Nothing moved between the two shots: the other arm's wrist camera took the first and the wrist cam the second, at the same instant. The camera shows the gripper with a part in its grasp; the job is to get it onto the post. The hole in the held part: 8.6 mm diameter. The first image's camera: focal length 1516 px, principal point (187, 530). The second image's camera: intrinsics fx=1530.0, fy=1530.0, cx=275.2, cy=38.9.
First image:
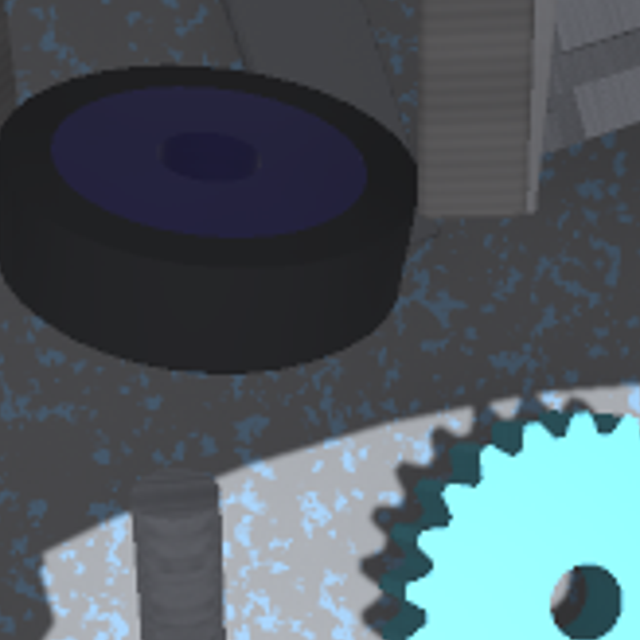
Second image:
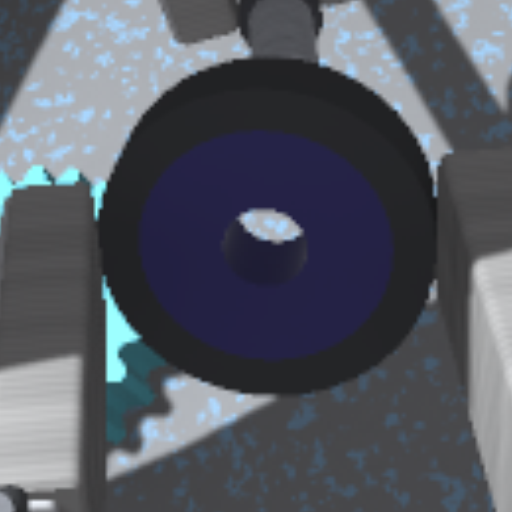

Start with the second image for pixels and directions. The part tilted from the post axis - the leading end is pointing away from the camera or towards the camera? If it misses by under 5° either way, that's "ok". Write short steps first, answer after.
If it were straight, the part would be seen about 29° from end-on
It's seen about 26° from end-on
Its tail end leans 29 - 26 = 3° towards the camera, so its leading end points away from the camera
Answer: ok

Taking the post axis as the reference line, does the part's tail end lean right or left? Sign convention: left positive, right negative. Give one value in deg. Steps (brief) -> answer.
Leading end at (274, 205)
10 mm back along its center line: (265, 248)
If it were straight, that would be at (278, 253)
The difference has a component of 13.1 px left
At about 9.89 px/mm, that's 13.1 / 9.89 = 1.3 mm
Its tail end leans asin(1.3 / 10) = 7° that way, so its leading end points right
Answer: 7

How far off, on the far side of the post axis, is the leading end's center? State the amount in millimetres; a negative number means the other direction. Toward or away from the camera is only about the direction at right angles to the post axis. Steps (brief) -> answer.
The second image: leading end at (274, 205), post at (287, 87)
The first image: leading end at (198, 262), post at (175, 493)
Let g be the gap along the axis, d the offset away from the second image's camera, and s the offset to the right in the second image
s ≈ -2.7 mm
In the second image it looks 12.4 mm out along the axis: 0.42 g + 0.91 d + 0.02 s = 12.4
In the first image it looks 19.7 mm out along the axis: 0.82 g + 0.57 d + 0.07 s = 19.7
Solving: g = 21.7 mm, d = 3.7 mm
Answer: 3.7
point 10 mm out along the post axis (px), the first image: (170, 401)
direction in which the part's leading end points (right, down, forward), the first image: [-0.09, 0.75, 0.65]
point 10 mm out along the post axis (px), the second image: (291, 124)
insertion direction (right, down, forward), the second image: [-0.04, -0.39, 0.92]
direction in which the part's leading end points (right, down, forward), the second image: [0.10, -0.33, 0.94]
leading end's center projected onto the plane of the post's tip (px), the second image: (268, 117)
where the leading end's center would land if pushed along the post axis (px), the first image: (207, 471)
